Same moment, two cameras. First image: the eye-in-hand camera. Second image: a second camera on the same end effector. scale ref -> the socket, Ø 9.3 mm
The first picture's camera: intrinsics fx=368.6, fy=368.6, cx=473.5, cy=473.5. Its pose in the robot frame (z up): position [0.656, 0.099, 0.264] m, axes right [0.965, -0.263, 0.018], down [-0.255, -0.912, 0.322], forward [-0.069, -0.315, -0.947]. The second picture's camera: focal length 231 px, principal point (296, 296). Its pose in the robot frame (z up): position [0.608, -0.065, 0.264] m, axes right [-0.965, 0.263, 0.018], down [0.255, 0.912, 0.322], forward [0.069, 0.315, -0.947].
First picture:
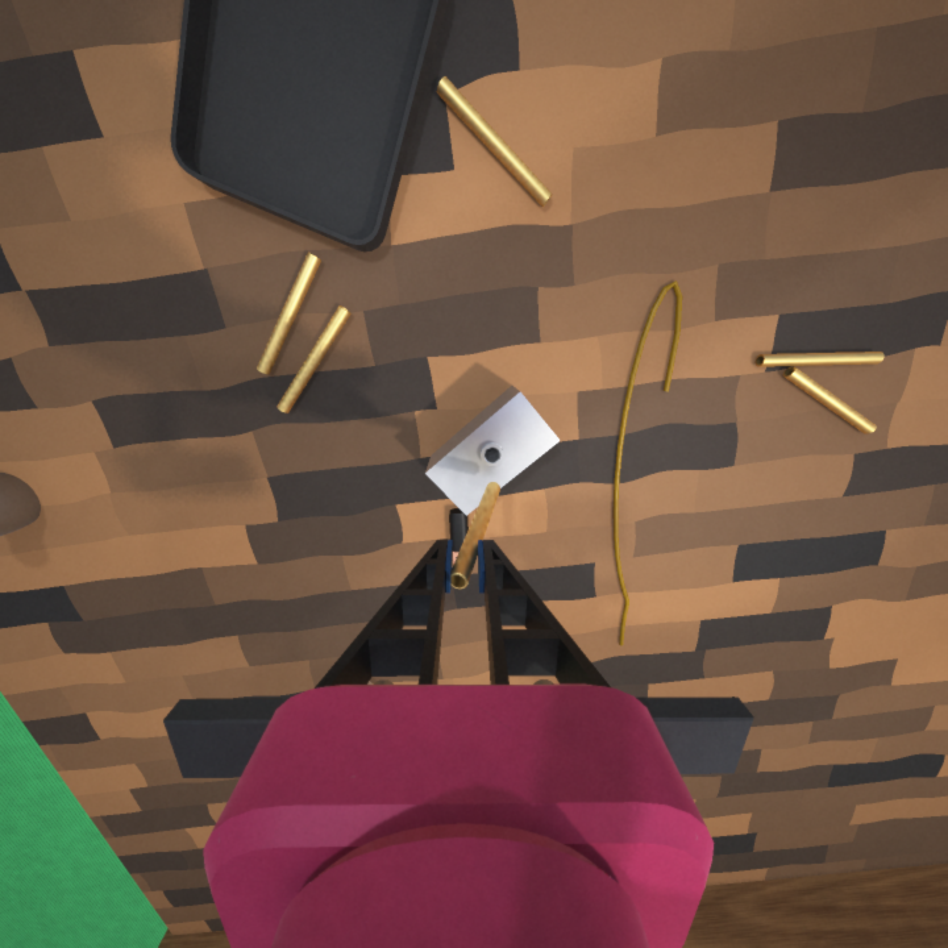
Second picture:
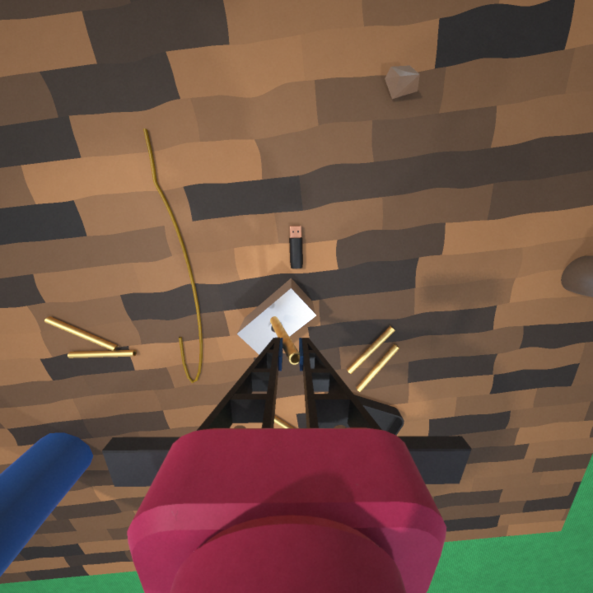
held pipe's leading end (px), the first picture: (493, 487)
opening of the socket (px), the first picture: (492, 455)
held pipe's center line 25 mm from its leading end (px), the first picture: (485, 509)
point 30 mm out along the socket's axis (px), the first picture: (495, 470)
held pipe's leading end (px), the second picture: (274, 320)
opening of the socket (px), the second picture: (275, 328)
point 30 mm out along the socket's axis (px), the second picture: (273, 342)
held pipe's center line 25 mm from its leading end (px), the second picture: (279, 328)
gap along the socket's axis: 0.0148 m
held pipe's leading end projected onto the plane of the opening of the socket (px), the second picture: (275, 314)
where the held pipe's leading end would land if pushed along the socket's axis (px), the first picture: (491, 479)
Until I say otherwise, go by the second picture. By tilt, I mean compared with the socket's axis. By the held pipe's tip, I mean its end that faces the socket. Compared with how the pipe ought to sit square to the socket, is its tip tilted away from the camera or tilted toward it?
Away from the camera
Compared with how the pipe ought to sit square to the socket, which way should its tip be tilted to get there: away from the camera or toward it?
Toward it
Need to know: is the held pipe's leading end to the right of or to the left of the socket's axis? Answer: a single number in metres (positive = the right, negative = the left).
-0.0027
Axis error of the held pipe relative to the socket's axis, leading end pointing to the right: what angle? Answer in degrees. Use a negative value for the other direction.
-12
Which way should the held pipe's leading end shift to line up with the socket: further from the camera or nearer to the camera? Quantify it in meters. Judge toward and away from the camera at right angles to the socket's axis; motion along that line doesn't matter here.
0.0156 m further
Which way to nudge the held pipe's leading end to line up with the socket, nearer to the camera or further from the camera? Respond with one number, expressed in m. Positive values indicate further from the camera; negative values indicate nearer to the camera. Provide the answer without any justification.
0.0156
